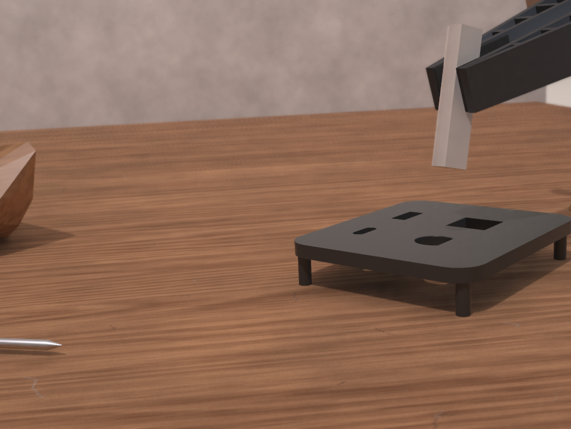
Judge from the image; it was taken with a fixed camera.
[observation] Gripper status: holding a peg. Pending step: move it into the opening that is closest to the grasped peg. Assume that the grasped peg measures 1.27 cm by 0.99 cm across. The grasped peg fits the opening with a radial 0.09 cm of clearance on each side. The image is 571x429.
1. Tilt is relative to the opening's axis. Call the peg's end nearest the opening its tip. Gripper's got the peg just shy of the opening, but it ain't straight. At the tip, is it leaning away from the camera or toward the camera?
Toward

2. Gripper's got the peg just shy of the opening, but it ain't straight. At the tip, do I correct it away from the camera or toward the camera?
Away

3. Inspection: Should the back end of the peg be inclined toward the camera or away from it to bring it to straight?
The back end should be inclined 12° toward the camera.

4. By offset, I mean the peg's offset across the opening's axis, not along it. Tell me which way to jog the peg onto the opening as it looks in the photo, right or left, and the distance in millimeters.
Left, 5.3 millimeters

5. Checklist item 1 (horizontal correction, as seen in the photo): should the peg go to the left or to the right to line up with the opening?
Left

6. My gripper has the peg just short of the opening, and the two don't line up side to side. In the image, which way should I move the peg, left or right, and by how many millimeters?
Left, 5.3 mm

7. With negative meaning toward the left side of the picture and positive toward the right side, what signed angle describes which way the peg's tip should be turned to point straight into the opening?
+7°

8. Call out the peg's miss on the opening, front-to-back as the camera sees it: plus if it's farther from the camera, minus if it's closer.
+6.7 mm

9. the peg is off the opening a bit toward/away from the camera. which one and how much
away, 6.7 mm
